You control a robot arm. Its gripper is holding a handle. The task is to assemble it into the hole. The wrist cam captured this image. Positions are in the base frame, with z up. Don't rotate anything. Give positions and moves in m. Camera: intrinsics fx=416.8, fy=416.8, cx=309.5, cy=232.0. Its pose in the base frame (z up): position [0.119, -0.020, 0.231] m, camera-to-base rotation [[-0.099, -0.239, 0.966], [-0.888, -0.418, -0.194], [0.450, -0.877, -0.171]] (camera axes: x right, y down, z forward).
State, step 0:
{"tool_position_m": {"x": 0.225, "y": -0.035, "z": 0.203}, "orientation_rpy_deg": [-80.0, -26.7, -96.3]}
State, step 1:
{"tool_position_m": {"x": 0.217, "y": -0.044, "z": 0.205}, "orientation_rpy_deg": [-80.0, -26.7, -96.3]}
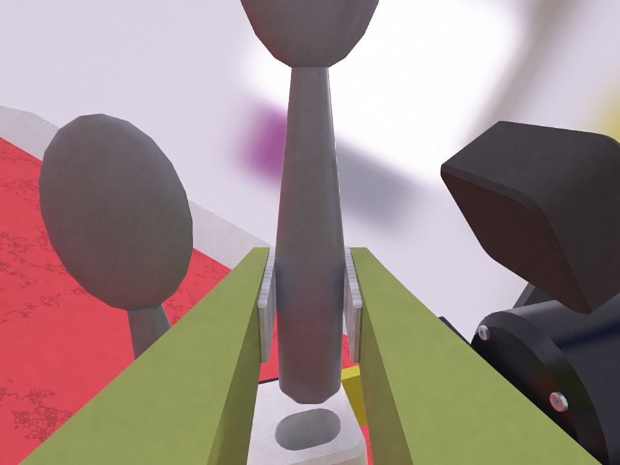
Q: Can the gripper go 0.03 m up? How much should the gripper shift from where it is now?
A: {"x": 0.000, "y": 0.000, "z": 0.030}

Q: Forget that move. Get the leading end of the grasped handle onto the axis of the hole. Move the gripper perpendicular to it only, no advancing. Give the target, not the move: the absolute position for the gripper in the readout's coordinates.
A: {"x": 0.216, "y": -0.043, "z": 0.204}
